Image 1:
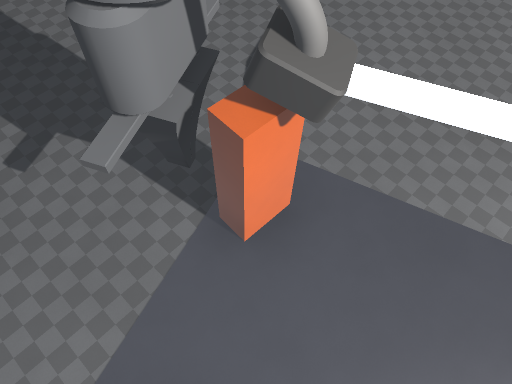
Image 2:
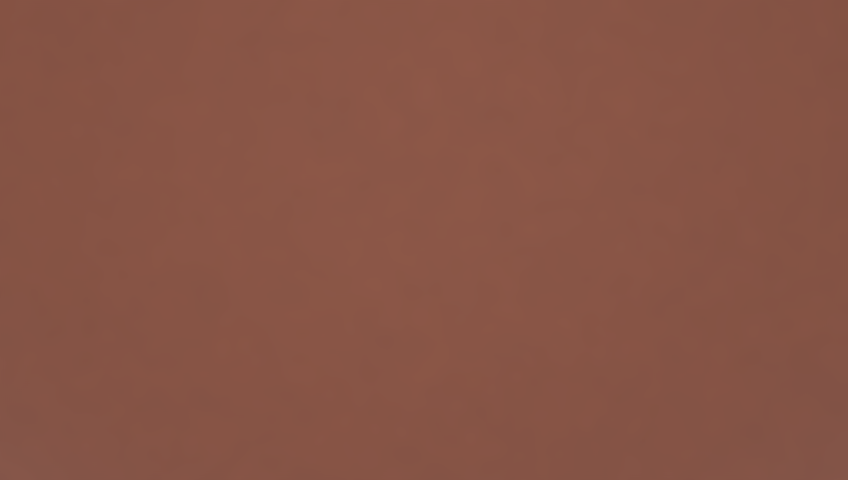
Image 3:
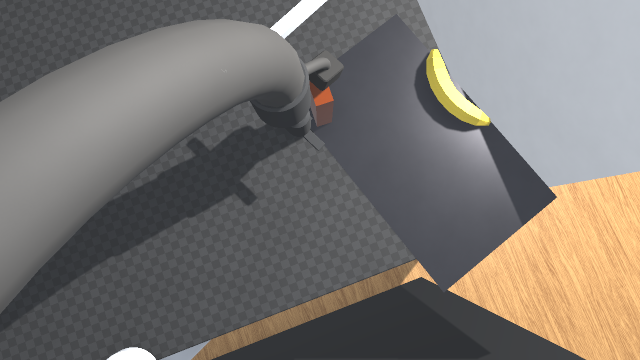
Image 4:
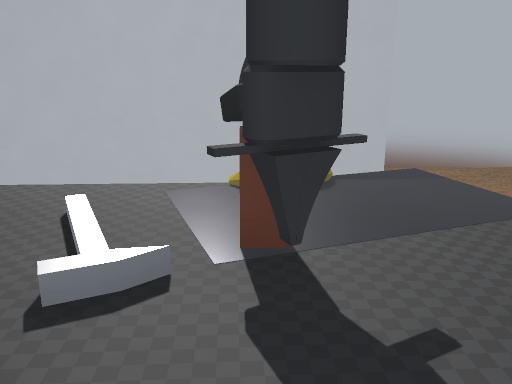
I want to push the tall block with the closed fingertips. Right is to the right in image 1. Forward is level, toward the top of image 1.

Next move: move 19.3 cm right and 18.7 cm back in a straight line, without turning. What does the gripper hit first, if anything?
The tall block
